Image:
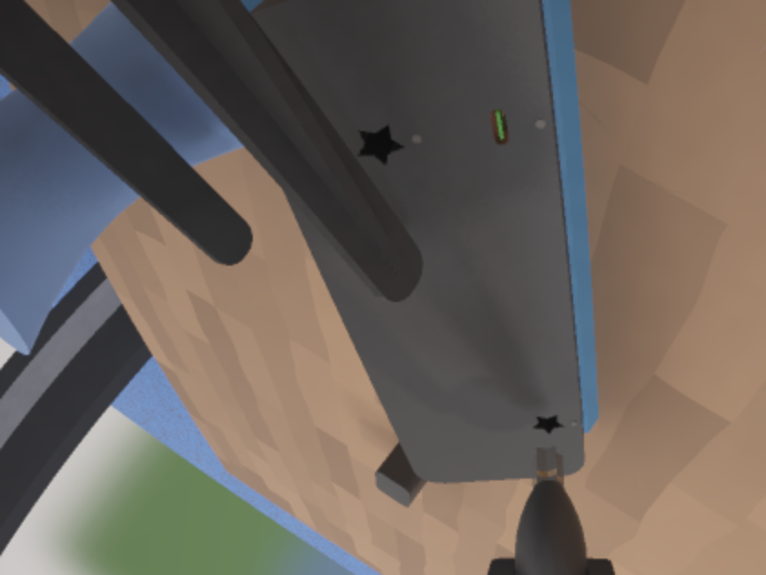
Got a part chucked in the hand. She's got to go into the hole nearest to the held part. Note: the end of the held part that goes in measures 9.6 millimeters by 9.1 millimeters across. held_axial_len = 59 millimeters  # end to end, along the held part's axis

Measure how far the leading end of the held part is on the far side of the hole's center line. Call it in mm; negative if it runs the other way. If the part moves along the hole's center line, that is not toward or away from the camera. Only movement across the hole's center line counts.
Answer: -2.0
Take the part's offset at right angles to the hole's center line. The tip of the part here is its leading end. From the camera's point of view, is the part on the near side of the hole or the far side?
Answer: The near side.
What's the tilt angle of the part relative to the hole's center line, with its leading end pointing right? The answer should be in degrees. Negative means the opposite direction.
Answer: -2
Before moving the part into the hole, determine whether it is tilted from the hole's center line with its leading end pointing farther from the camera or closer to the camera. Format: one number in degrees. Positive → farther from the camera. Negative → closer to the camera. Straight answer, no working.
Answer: -1
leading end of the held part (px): (547, 453)
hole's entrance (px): (547, 424)
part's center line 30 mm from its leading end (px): (550, 539)
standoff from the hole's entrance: 13.0 mm
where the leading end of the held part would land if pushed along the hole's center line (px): (546, 420)
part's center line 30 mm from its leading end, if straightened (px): (547, 539)
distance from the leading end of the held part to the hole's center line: 2.0 mm
